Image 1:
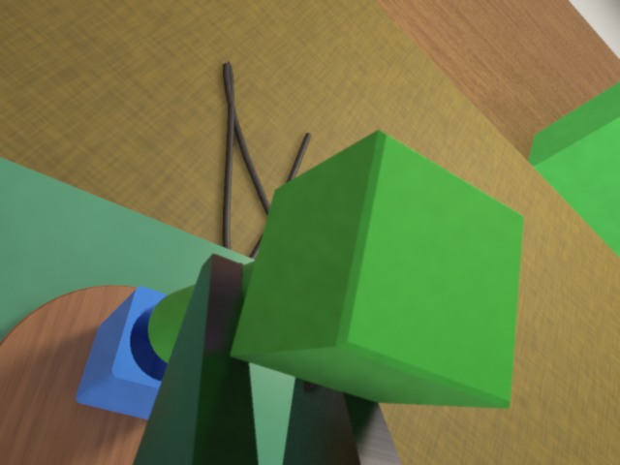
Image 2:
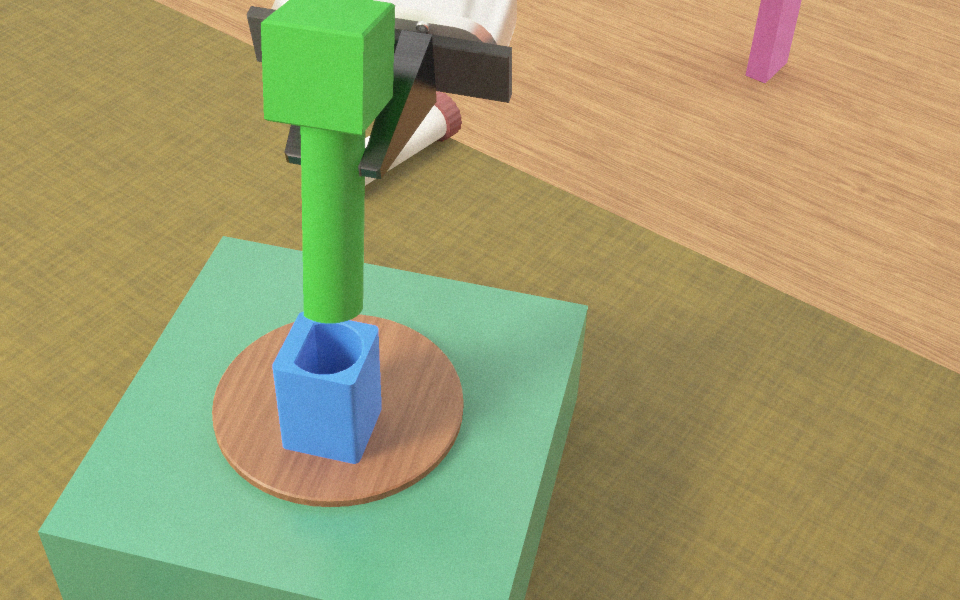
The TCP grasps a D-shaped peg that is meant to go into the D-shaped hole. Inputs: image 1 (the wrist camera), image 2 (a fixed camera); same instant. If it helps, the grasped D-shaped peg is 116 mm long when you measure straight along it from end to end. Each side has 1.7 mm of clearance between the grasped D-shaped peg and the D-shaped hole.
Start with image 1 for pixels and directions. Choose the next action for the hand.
Swing the D-shaped peg's tail end 12 degrees up in the image, pivoting on its tip. Shift the D-shaped peg 3 mm right and 2 mm up in the image. Then push it straight in.
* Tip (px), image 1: [186, 328]
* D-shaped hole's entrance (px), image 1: [169, 341]
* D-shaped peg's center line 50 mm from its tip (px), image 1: [256, 312]
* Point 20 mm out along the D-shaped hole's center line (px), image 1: [192, 326]
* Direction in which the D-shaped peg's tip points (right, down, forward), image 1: [-0.54, 0.22, 0.82]
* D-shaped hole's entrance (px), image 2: [326, 347]
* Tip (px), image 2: [330, 305]
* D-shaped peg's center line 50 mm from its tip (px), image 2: [330, 188]
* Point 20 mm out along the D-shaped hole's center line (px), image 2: [323, 310]
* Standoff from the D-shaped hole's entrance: 21 mm
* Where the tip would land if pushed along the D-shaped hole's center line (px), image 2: [333, 344]
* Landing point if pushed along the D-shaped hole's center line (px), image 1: [162, 345]
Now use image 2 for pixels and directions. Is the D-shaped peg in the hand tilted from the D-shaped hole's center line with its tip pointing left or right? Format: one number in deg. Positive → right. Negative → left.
-4
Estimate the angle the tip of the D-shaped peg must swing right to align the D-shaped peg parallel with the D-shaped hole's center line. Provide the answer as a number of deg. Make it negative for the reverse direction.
+4
